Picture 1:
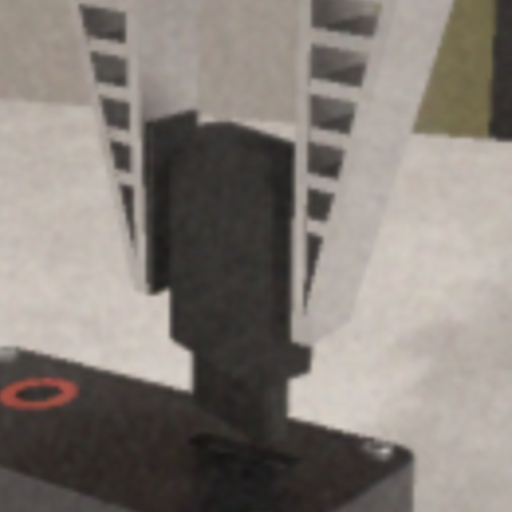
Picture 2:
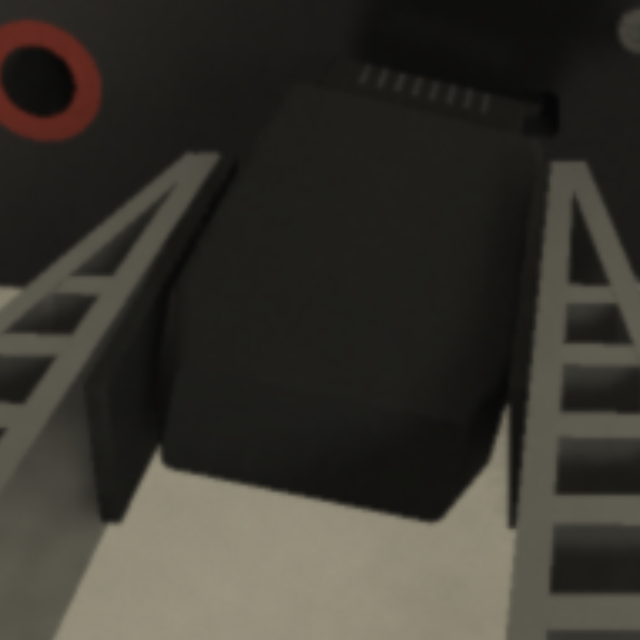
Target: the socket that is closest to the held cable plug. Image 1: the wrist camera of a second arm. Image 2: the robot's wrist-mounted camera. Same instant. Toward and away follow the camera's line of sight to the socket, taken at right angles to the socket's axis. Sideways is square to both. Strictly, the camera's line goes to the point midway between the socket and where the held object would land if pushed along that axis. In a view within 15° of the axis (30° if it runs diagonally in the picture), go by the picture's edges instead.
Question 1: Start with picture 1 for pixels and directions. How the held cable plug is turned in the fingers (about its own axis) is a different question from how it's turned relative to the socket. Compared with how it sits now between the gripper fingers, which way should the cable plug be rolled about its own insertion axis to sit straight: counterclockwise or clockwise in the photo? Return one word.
counterclockwise
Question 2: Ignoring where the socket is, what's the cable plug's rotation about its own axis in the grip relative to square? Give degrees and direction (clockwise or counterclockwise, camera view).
14° clockwise
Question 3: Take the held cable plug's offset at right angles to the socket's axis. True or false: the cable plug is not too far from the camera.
False
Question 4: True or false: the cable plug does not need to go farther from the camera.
True
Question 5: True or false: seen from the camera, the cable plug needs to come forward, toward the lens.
True
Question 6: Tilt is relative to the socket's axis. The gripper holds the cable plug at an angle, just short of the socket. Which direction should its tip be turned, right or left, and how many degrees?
Right, 3 degrees
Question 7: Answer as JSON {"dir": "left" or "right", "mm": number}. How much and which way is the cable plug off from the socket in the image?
{"dir": "left", "mm": 0.7}
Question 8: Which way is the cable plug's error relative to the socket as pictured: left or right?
Left
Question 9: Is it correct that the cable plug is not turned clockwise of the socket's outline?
No
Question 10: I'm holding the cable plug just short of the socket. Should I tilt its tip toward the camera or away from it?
Toward the camera.
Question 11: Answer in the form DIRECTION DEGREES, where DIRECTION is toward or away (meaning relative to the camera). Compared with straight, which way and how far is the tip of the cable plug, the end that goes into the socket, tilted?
away 4
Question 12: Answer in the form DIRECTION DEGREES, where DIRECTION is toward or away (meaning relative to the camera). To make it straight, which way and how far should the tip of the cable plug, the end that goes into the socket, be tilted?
toward 4
